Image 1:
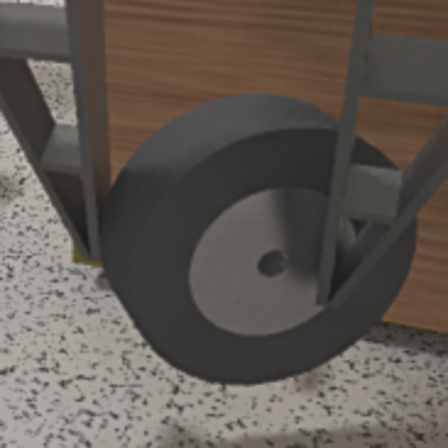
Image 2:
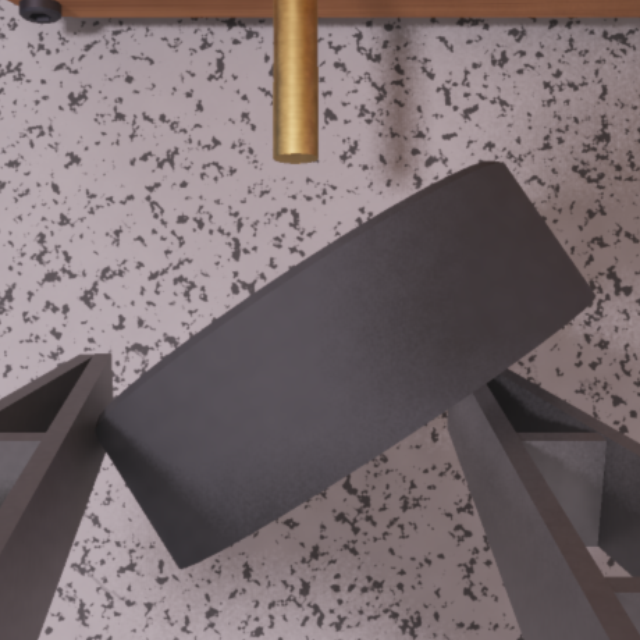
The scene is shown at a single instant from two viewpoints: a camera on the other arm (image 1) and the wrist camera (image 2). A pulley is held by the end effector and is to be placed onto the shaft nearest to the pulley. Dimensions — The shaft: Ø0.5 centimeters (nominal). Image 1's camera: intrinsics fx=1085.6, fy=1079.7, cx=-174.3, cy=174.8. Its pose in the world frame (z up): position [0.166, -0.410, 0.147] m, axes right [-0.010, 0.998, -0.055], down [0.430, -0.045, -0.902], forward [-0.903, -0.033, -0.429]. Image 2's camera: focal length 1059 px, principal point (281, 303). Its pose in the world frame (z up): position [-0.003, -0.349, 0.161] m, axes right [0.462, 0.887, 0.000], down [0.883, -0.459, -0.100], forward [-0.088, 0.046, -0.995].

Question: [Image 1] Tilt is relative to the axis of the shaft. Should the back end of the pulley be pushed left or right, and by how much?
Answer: Left, 32.0°
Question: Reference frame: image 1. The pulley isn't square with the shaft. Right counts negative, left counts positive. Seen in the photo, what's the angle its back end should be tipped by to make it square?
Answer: 32.0°
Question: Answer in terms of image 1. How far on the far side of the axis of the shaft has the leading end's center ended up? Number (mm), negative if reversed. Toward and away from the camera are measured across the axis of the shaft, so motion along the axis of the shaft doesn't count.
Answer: -2.8
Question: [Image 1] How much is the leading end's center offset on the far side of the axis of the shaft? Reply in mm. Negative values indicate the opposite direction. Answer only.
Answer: -2.8
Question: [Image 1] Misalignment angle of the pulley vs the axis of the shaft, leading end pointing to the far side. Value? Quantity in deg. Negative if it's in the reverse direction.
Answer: 8.9
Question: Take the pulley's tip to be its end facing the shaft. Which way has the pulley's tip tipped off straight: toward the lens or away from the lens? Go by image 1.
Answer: Away from the lens, by 8.9°.
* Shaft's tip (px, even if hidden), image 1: (243, 198)
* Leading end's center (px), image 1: (231, 220)
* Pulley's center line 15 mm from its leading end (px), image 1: (268, 259)
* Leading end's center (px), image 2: (297, 296)
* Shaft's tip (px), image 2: (295, 158)
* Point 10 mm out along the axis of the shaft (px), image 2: (295, 248)
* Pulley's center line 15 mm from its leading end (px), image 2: (376, 416)
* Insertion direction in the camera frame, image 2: [0.00, -1.00, 0.10]
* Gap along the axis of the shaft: 15.5 mm
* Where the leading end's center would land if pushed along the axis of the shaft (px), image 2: (297, 152)
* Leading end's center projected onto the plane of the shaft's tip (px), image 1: (245, 185)
